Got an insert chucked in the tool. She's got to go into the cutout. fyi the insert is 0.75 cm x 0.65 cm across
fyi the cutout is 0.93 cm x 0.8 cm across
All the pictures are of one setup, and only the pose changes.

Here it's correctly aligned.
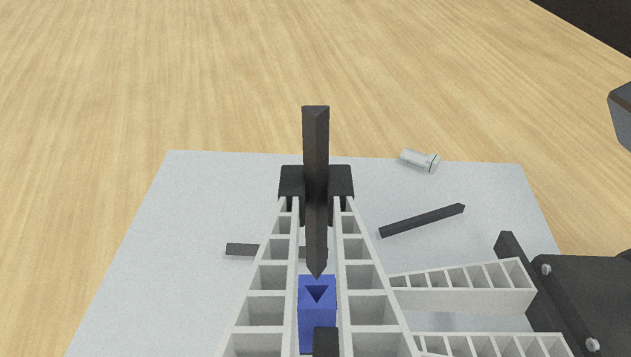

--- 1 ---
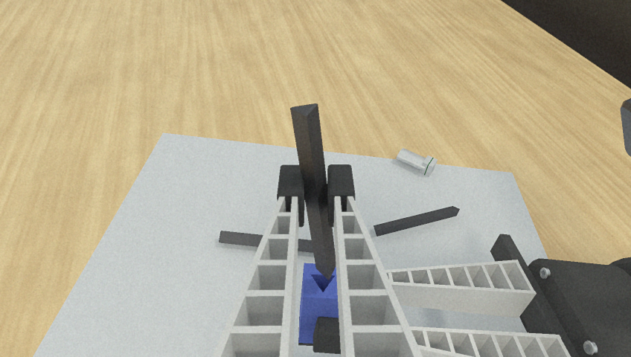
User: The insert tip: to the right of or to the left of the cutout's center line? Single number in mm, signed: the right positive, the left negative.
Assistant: 1.2
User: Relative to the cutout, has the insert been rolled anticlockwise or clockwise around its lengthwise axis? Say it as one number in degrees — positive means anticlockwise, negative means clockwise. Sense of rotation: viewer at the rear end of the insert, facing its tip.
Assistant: 7
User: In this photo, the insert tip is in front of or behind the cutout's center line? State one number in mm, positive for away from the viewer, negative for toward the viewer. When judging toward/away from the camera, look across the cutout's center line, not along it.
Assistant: -1.3
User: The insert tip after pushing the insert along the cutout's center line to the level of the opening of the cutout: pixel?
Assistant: (325, 283)
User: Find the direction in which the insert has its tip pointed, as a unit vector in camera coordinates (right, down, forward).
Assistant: [0.11, 0.81, 0.58]

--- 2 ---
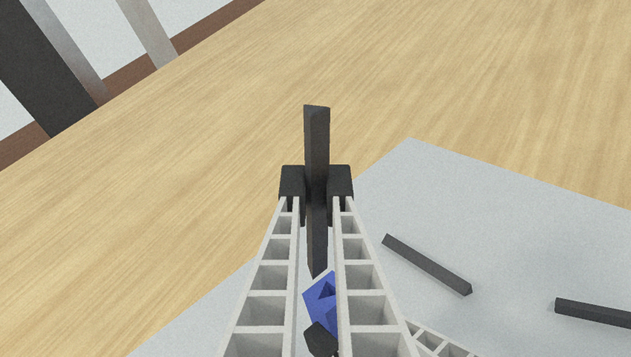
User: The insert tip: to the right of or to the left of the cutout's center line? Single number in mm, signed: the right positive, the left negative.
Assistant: -2.5
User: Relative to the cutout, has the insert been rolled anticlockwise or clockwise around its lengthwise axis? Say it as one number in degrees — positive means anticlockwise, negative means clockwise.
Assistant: 36
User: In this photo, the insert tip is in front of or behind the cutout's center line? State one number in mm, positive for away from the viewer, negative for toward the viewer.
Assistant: -1.5
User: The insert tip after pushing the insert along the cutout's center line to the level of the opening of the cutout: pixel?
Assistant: (323, 295)
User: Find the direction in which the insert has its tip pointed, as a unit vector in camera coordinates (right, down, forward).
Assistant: [0.01, 0.81, 0.59]

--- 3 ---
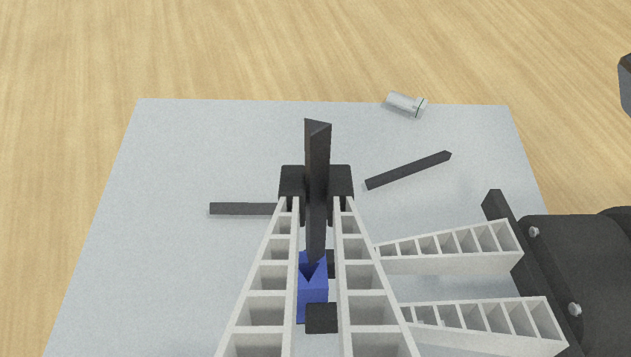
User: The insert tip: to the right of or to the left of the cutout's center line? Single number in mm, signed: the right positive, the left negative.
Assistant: 2.1
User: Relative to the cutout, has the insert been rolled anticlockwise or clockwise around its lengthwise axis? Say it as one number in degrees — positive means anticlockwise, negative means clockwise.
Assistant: -21
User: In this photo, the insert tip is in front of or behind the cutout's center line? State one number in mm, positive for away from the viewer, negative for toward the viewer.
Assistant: 4.1
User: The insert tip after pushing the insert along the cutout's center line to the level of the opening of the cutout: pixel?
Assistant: (313, 259)
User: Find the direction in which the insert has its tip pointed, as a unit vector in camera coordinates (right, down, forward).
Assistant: [-0.01, 0.68, 0.74]

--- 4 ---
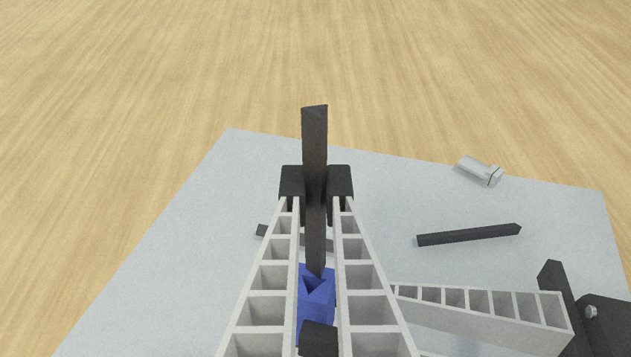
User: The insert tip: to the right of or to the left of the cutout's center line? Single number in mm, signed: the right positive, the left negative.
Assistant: 1.8
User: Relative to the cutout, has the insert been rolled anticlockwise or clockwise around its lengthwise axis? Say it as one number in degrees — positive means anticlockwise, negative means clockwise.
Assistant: 29
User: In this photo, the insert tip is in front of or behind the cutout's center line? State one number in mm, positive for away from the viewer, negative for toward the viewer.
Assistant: 3.4
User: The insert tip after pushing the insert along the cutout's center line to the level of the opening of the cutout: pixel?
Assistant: (317, 274)
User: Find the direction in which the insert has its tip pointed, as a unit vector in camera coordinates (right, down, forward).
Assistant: [0.01, 0.81, 0.59]

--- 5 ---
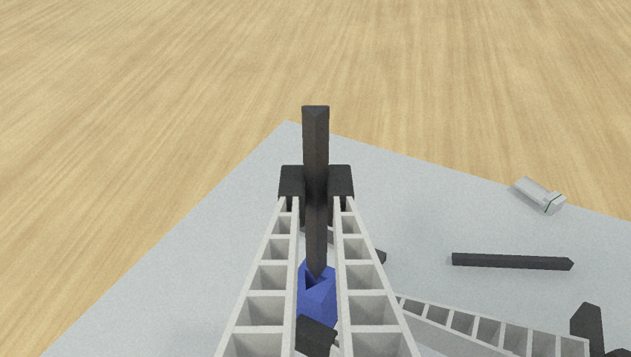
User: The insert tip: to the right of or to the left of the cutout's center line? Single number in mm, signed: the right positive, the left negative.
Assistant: 1.3
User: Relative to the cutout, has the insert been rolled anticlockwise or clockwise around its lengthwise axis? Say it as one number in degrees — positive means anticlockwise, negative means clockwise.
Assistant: 27
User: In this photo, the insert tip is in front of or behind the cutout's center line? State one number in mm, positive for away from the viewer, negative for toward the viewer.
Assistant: 2.2
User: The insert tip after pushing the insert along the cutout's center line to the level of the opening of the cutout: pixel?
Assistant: (316, 273)
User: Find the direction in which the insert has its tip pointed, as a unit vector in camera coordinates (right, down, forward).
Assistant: [0.01, 0.81, 0.59]

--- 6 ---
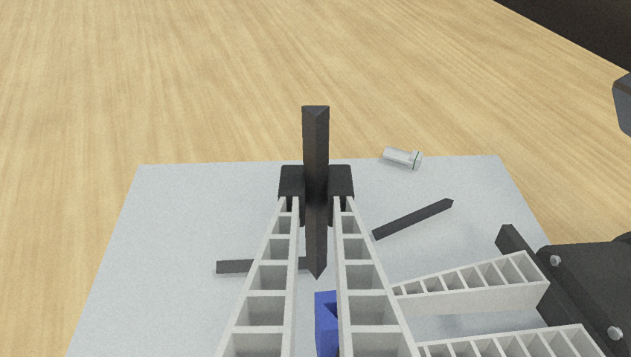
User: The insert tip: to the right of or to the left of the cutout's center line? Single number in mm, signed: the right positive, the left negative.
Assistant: -7.5
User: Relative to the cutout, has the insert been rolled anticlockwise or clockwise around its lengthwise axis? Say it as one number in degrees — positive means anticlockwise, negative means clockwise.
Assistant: -7
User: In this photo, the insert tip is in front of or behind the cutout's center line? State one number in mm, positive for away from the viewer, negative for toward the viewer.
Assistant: 9.2
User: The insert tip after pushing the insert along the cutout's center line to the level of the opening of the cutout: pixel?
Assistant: (316, 286)
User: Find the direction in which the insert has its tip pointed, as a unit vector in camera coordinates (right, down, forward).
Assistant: [0.01, 0.81, 0.59]

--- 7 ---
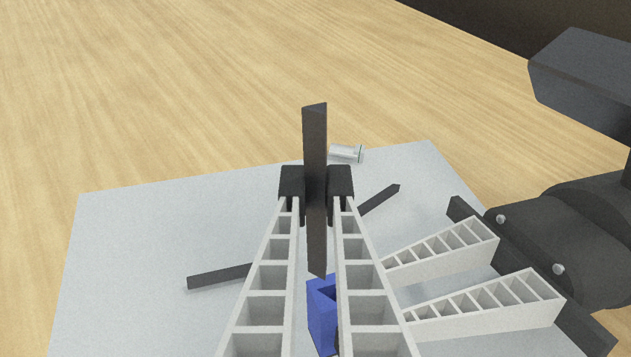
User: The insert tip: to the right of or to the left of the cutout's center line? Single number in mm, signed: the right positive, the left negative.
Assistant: -3.8
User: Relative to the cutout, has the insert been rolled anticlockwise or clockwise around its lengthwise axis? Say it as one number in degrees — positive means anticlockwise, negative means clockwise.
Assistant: 4
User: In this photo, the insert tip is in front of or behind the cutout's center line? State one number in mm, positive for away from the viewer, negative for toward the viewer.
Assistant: -1.3
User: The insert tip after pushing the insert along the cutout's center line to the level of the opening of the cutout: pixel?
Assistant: (320, 293)
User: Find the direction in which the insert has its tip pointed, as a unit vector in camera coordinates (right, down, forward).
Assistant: [0.02, 0.82, 0.57]
